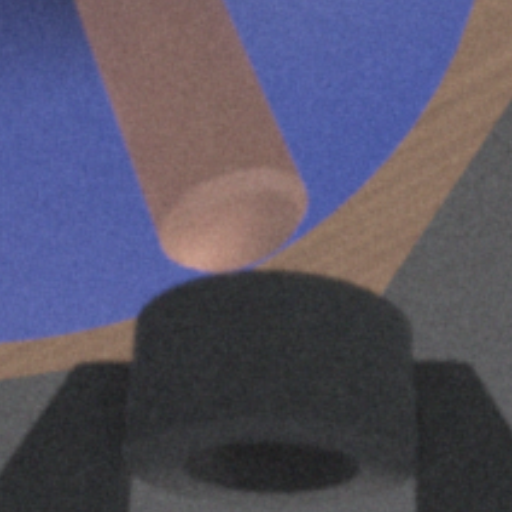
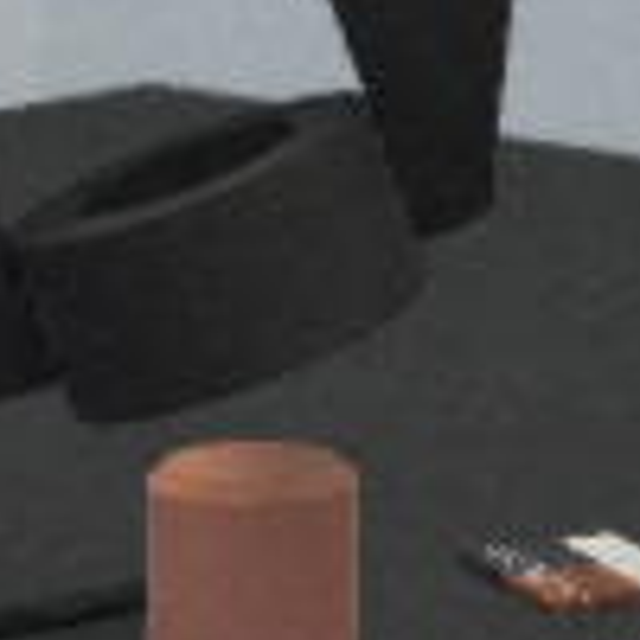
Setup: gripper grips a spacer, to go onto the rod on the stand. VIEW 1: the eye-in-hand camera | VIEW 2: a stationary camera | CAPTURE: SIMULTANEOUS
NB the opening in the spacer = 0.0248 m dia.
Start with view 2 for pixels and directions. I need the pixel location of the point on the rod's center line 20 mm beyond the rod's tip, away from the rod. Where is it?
(253, 274)
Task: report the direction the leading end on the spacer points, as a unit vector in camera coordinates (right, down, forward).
[0.34, 0.94, 0.09]
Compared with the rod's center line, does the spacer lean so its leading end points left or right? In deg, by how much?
21 deg right
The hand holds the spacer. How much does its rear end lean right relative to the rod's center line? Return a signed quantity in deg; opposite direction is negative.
-21
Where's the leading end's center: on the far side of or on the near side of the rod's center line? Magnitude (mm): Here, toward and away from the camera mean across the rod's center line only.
7.3 mm to the near side
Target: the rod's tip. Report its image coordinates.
(252, 460)
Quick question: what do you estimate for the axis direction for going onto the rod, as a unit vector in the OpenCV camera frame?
[-0.01, 1.00, 0.04]
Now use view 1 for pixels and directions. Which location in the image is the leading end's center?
(274, 338)
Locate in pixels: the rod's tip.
(239, 233)
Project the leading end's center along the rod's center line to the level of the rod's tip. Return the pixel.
(244, 259)
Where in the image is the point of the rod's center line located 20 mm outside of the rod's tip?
(286, 350)
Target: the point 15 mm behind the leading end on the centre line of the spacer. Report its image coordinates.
(272, 435)
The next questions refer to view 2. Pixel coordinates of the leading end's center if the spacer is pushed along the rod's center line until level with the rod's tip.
(252, 476)
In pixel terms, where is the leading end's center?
(253, 343)
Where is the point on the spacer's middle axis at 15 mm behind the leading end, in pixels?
(203, 212)
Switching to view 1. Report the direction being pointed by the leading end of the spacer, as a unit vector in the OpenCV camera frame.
[0.00, -0.94, 0.35]
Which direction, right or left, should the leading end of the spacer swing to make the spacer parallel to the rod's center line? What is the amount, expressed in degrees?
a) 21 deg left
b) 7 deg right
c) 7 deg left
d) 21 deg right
a
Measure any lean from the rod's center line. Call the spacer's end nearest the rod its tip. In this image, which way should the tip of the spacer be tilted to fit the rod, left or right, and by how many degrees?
Left, 21 degrees
